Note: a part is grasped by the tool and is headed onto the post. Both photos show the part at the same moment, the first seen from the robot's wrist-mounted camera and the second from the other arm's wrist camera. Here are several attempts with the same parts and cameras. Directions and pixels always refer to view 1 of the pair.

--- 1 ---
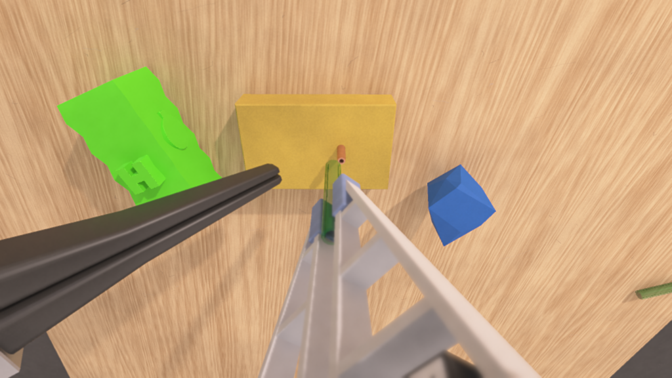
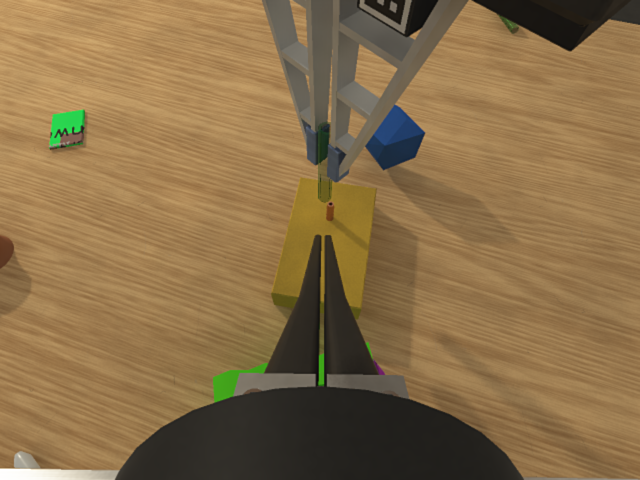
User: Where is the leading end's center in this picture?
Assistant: [333, 166]
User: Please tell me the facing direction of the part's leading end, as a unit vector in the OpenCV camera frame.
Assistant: [0.00, -0.53, 0.85]

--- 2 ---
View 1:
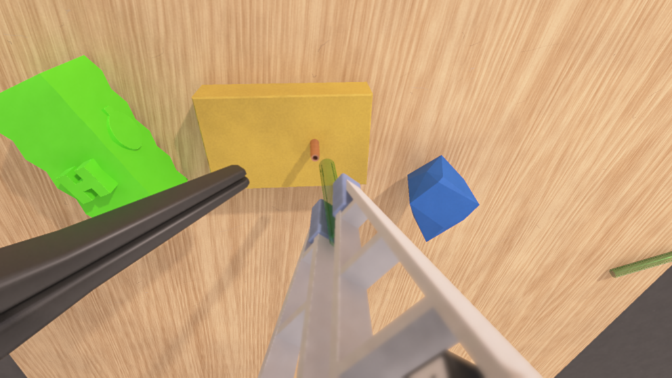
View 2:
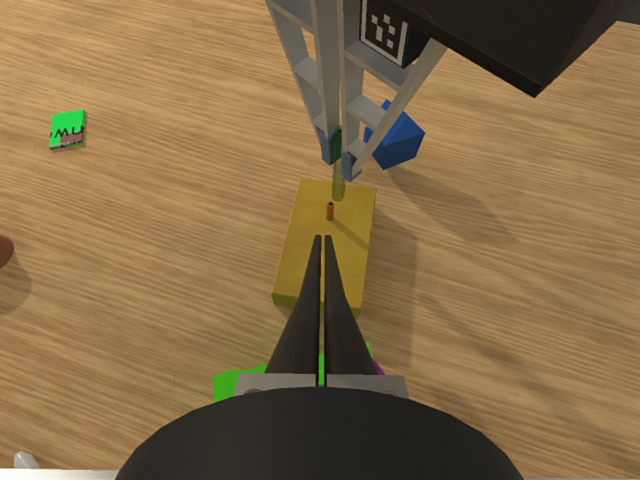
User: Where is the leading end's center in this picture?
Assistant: [326, 165]
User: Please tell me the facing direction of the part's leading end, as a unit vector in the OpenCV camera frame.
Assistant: [-0.11, -0.57, 0.82]

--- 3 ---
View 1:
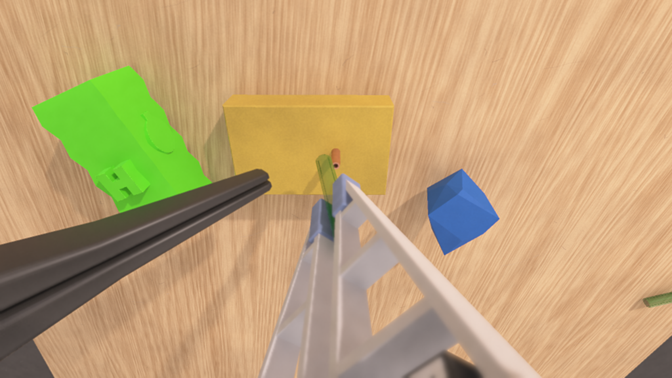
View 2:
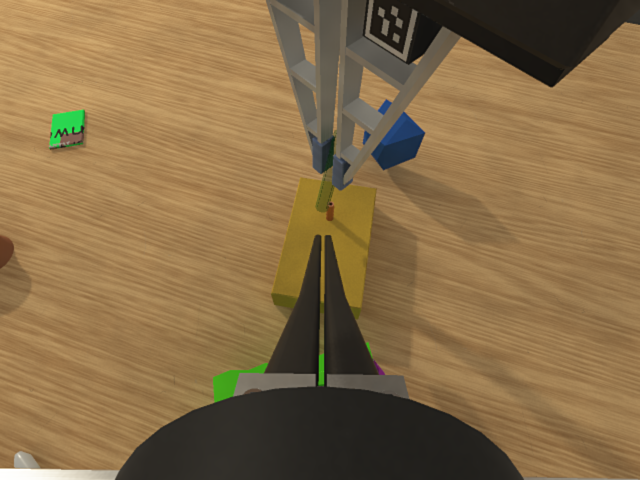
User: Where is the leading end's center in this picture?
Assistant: [323, 160]
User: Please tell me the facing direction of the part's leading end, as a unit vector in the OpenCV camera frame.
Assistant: [-0.18, -0.63, 0.75]

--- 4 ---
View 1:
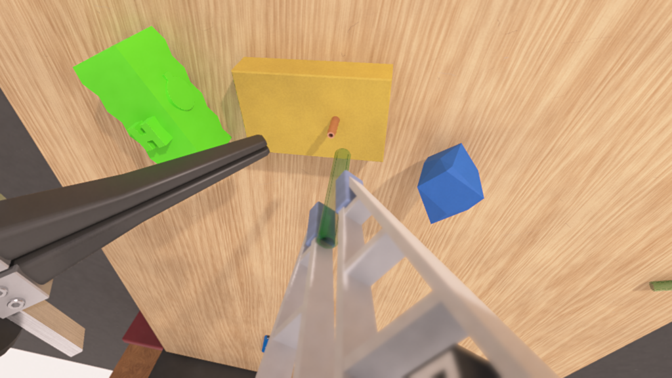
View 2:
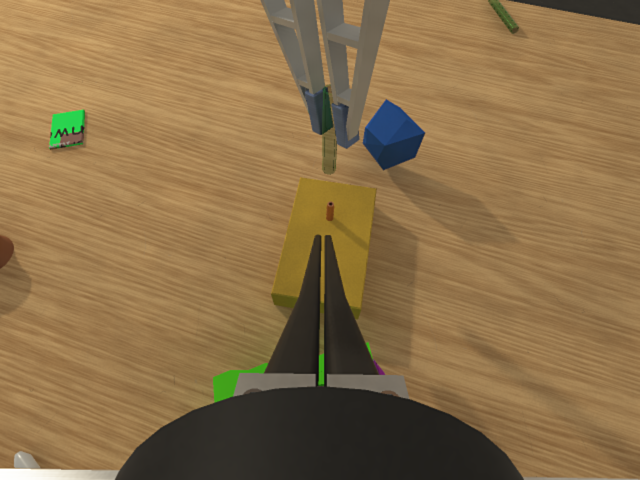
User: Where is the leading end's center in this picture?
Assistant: [342, 154]
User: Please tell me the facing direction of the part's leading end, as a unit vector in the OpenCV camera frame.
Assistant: [0.12, -0.67, 0.73]
